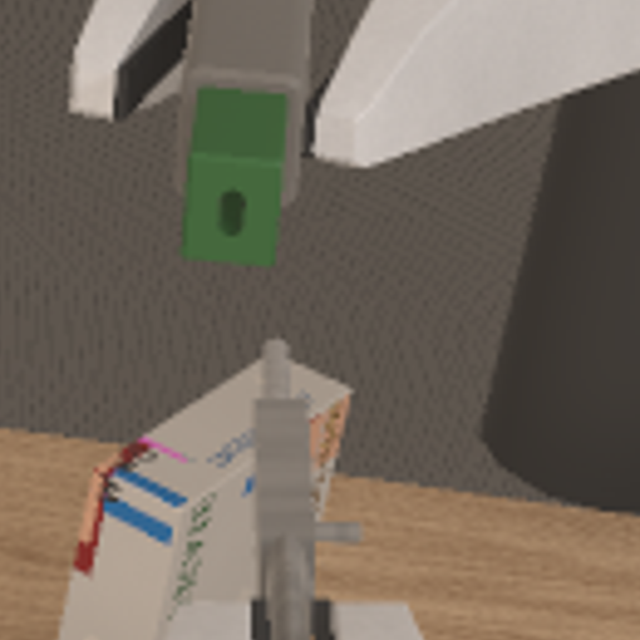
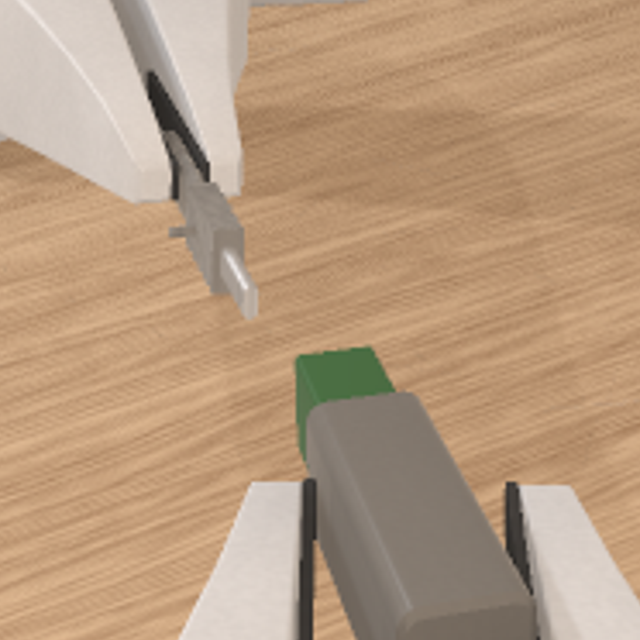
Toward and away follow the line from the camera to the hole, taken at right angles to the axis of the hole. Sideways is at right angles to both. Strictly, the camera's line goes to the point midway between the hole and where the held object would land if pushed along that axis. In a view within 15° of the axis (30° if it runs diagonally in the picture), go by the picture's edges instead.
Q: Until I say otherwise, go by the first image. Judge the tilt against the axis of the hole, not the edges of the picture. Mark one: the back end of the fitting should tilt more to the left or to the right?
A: left
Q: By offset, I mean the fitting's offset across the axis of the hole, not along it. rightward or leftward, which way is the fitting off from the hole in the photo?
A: rightward
